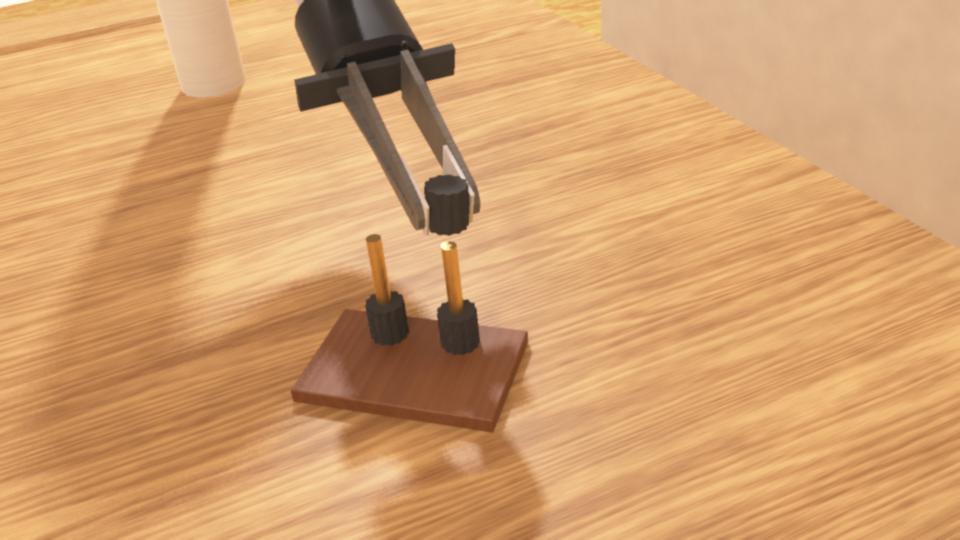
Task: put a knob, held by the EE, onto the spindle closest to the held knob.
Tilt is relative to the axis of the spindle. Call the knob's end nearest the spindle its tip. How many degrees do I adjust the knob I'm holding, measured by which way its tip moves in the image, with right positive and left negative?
5°
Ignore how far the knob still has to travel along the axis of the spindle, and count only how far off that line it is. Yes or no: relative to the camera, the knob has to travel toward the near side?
No
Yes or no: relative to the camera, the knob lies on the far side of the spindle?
No
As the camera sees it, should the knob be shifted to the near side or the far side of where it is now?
the far side
